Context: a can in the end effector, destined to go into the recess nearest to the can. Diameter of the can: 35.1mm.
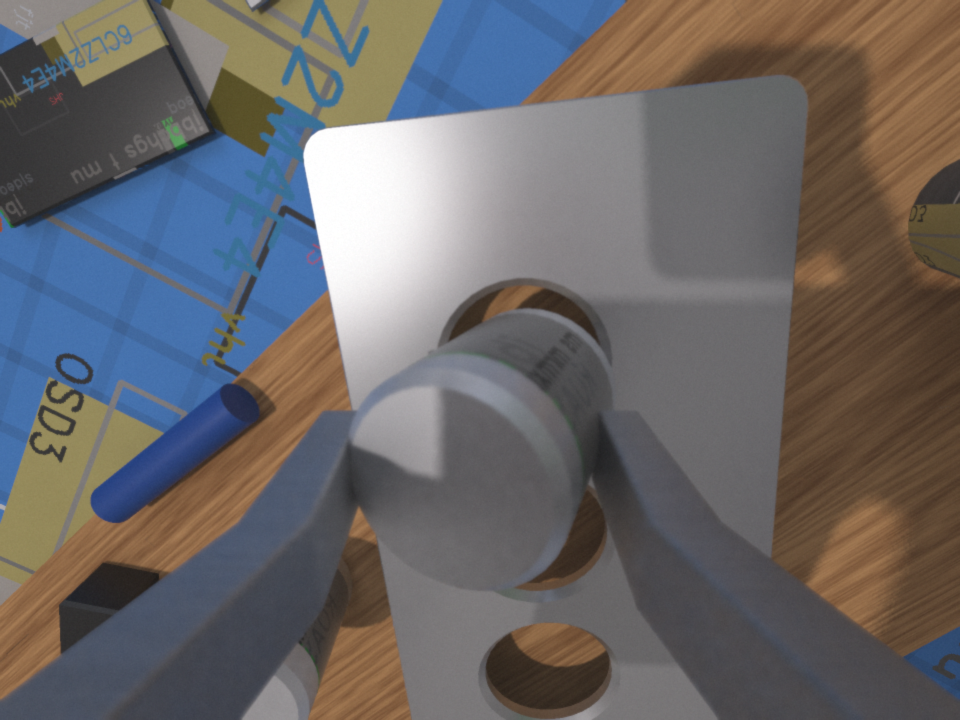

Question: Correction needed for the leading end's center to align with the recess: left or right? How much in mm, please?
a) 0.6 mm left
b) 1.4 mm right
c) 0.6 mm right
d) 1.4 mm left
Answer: d

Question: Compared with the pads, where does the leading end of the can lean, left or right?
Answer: Right

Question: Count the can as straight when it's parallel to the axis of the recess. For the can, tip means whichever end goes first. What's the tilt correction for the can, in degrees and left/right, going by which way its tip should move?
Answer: 20° left

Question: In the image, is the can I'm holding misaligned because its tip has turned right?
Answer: Yes

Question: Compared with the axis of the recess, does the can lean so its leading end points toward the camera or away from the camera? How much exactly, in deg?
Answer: Away, 5 degrees

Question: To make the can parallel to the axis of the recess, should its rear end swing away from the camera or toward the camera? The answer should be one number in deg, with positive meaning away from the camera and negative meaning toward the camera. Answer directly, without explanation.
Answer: 5

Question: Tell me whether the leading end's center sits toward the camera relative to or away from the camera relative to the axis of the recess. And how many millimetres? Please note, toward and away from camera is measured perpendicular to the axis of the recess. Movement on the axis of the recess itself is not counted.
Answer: Away, 2.1 mm
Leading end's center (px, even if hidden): (533, 387)
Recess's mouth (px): (523, 365)
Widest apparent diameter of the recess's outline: 159 px
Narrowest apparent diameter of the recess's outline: 149 px
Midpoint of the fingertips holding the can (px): (480, 447)
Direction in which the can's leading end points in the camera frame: [0.37, -0.28, 0.89]
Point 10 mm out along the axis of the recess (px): (525, 381)
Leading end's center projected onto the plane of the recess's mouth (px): (531, 373)
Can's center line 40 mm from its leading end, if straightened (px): (553, 489)
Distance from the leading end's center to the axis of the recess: 2.5 mm
